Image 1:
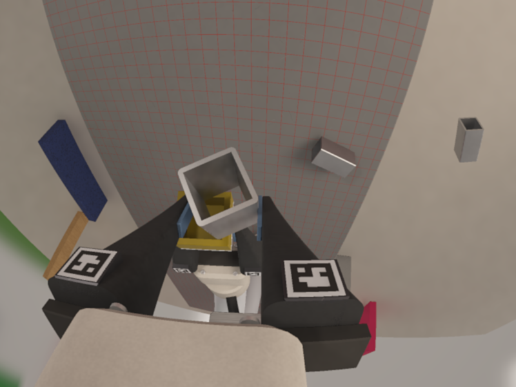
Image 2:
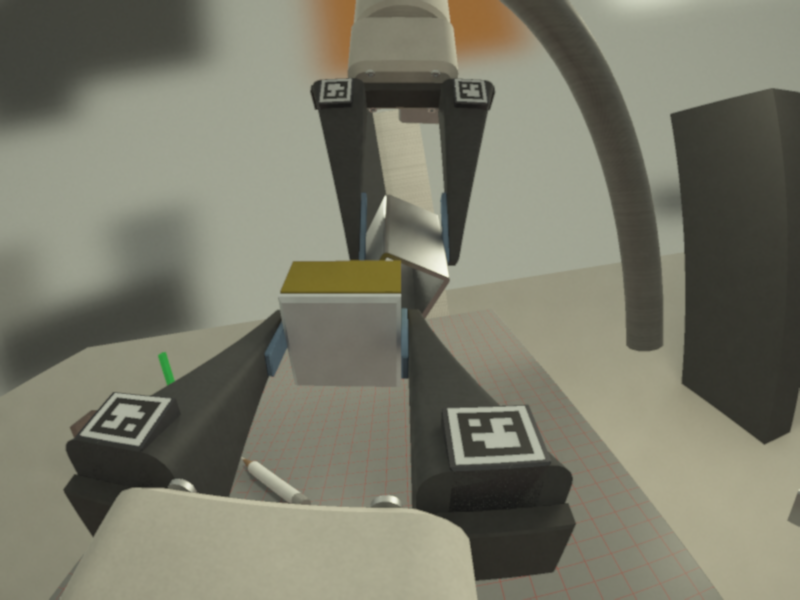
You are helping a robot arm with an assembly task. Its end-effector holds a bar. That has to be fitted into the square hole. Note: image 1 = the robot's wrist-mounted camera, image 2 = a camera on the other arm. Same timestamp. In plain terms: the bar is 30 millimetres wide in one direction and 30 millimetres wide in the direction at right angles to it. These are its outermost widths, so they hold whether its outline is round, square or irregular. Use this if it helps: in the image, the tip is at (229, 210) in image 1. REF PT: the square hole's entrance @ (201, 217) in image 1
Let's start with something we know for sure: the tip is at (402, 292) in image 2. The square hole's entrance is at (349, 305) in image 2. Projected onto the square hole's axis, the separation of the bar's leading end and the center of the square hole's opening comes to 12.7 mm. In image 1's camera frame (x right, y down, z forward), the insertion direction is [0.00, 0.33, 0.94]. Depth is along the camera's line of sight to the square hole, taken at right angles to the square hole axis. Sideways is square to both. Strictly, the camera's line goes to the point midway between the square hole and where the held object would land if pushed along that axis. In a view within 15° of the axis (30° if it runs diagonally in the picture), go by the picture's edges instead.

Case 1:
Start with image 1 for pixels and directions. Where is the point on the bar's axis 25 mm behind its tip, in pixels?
(224, 201)
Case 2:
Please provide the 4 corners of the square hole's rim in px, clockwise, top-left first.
(183, 196), (224, 197), (222, 239), (179, 237)
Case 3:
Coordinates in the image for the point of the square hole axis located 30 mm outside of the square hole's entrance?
(192, 205)
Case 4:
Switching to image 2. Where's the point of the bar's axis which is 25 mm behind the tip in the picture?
(401, 260)
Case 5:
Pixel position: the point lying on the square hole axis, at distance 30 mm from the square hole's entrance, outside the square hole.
(355, 267)
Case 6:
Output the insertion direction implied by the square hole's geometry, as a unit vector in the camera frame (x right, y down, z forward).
[0.00, 0.55, -0.84]
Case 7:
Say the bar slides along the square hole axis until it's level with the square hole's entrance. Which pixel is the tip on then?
(402, 310)
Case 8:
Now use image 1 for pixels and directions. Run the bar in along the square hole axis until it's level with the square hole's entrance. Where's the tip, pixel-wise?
(230, 215)
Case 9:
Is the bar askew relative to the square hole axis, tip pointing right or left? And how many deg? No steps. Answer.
right, 2°
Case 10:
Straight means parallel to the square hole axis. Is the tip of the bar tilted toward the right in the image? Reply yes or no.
yes
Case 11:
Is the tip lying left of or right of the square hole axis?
right
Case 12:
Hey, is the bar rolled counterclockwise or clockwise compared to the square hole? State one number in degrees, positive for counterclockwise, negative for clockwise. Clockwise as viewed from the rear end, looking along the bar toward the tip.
25
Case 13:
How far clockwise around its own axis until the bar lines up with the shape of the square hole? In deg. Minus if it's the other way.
25
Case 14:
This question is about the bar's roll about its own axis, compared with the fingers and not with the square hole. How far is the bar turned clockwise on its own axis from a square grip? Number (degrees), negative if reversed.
-25
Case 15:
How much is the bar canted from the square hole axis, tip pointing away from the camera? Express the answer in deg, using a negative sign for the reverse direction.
3
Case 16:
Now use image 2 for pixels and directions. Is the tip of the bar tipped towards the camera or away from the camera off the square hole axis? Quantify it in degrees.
away, 4°
